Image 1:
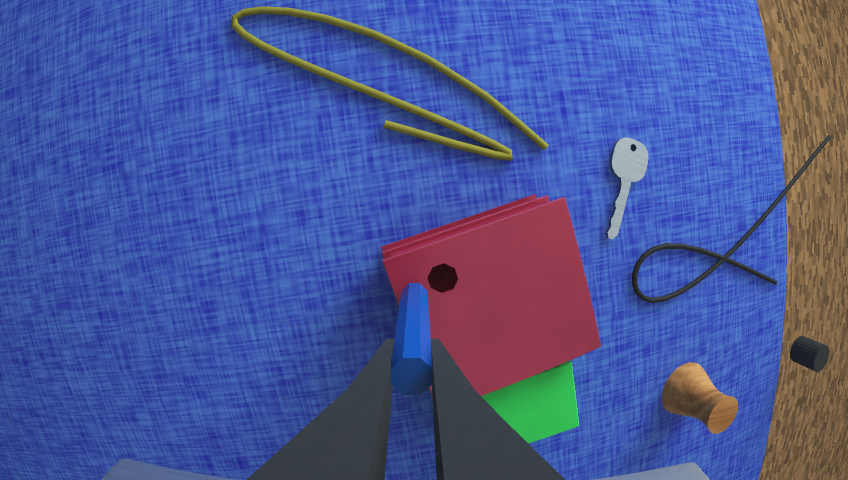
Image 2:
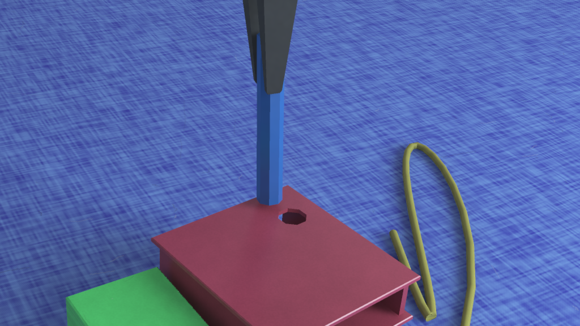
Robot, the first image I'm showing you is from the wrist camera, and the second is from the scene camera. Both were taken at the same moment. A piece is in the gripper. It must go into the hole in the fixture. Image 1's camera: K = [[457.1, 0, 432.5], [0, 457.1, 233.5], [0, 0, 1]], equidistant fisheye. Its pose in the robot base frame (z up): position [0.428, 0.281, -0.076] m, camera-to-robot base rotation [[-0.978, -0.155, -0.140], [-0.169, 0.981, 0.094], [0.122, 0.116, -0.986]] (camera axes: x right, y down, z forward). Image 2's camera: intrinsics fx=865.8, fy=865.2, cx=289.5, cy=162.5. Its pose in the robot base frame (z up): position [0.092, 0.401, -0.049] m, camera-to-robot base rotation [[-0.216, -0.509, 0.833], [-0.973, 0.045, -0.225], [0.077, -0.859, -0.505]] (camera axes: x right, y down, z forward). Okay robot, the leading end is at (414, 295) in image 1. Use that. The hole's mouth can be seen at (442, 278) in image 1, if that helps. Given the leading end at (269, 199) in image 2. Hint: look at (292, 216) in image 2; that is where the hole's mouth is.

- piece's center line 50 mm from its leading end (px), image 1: (413, 339)
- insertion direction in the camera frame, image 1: [-0.12, -0.12, 0.99]
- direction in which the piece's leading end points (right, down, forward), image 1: [-0.03, -0.14, 0.99]
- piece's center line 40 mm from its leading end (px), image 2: (270, 116)
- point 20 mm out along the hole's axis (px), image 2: (296, 177)
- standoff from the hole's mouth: 2.4 mm
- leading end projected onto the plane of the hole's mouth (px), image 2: (269, 203)
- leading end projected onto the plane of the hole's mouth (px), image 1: (414, 294)
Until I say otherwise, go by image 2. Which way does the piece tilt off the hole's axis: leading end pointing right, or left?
right
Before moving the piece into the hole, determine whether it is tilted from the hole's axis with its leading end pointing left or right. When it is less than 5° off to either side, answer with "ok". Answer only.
ok
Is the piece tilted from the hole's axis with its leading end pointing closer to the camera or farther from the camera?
closer
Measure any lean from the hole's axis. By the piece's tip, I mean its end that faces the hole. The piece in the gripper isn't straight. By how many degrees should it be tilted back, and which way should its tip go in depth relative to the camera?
4°, tip away from the camera
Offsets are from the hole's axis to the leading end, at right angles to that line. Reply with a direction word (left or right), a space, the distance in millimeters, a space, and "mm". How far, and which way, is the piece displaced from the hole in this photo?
left 10.7 mm
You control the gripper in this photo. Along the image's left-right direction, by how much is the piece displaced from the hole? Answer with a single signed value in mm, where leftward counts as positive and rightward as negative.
+10.7 mm
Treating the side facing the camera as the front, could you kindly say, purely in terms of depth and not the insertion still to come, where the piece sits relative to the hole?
Behind it
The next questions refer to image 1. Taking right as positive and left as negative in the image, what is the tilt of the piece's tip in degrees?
5°
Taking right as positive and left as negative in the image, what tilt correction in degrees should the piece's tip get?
-5°
